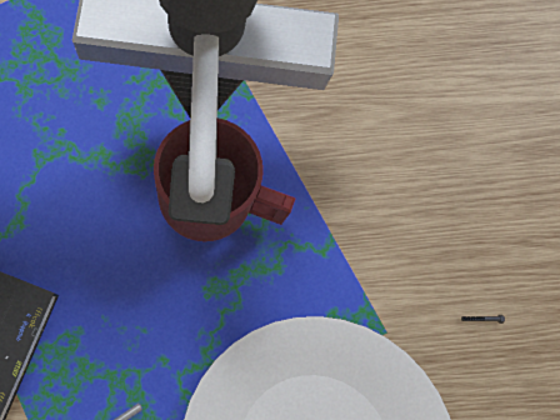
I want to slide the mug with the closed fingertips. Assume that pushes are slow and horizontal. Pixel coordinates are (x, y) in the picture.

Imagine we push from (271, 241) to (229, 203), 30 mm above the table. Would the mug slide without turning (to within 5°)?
Yes
